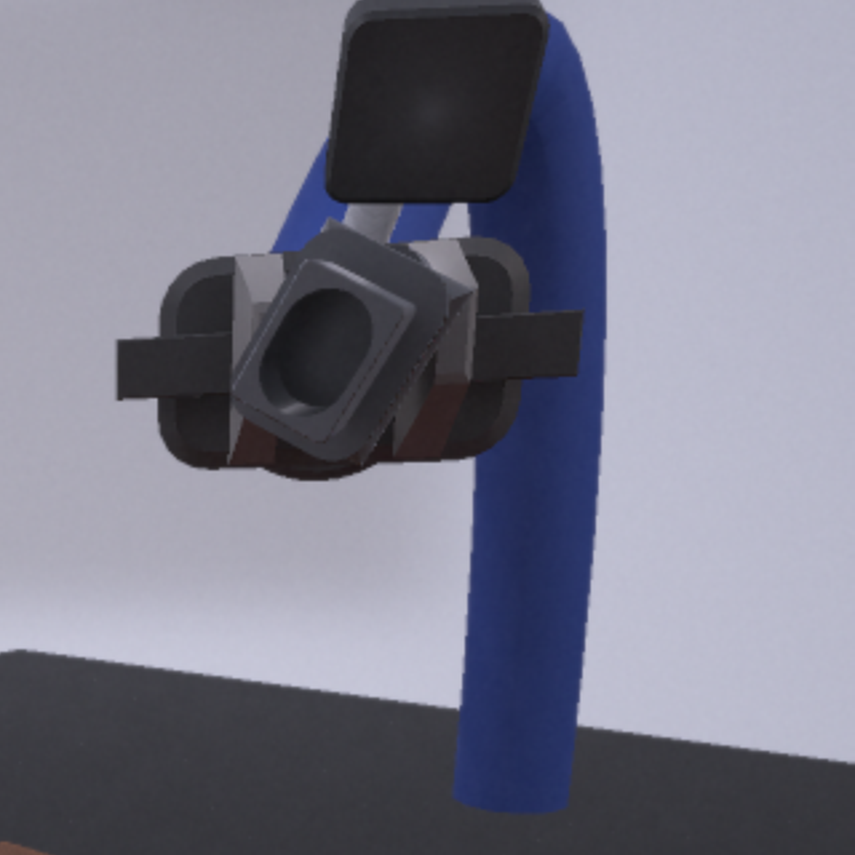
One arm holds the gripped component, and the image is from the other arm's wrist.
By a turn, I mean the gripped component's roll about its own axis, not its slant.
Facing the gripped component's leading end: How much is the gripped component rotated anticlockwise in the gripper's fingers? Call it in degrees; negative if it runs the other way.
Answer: -29

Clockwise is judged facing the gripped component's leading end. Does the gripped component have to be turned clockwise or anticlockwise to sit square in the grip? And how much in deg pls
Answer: anticlockwise, 29 degrees
